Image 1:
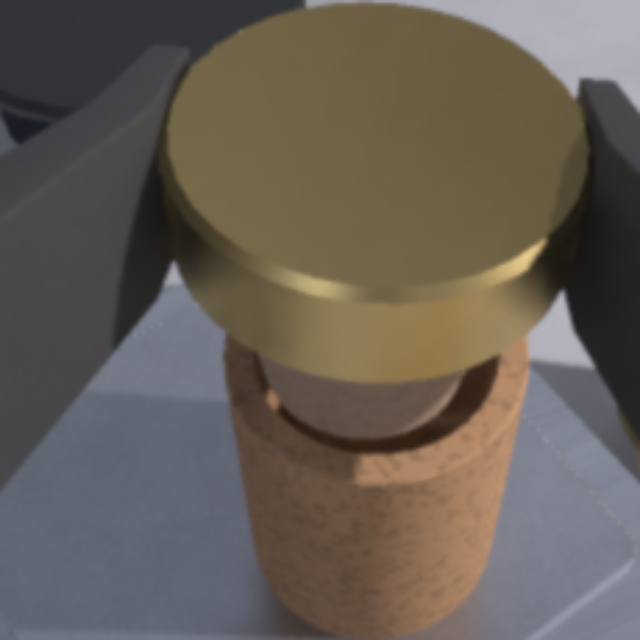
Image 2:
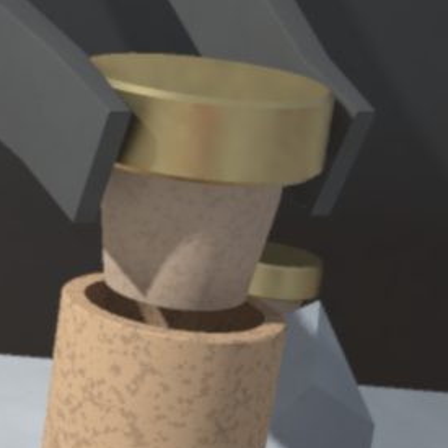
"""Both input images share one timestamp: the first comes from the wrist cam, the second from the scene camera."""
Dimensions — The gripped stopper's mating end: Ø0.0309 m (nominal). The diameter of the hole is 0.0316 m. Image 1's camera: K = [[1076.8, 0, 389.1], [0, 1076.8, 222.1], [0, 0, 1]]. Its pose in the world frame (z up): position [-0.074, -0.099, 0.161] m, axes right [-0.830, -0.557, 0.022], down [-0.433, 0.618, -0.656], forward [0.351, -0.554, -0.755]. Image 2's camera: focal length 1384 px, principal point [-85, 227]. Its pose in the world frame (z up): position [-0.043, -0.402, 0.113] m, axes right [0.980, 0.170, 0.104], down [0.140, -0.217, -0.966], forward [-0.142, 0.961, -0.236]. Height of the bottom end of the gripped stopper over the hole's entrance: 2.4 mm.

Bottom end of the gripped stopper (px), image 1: [363, 351]
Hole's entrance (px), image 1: [376, 344]
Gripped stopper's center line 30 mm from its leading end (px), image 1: [375, 181]
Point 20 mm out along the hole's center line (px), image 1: [379, 244]
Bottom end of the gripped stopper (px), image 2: [174, 286]
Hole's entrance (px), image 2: [173, 304]
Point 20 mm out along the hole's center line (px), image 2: [190, 192]
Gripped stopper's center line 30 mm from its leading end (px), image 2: [198, 120]
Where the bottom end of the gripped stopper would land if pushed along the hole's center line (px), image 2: [172, 298]
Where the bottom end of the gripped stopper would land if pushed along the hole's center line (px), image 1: [363, 362]
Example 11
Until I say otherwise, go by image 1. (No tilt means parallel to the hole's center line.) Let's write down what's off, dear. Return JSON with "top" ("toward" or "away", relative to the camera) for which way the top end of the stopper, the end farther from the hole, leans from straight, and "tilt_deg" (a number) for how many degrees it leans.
{"top": "away", "tilt_deg": 2}
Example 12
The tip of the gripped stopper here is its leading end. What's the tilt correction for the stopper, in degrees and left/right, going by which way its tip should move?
2° right
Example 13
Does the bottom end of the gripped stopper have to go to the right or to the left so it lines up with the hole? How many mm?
Right, 1.7 mm
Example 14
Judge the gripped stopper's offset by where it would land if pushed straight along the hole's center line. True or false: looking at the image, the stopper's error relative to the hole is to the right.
False
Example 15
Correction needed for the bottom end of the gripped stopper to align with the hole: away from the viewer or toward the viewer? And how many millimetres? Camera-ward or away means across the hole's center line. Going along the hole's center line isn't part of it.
Away, 2.8 mm
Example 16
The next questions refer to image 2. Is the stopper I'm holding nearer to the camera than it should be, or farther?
It's farther than it should be.
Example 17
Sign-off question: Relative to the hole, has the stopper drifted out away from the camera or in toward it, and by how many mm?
Out away from the camera, 3.2 mm
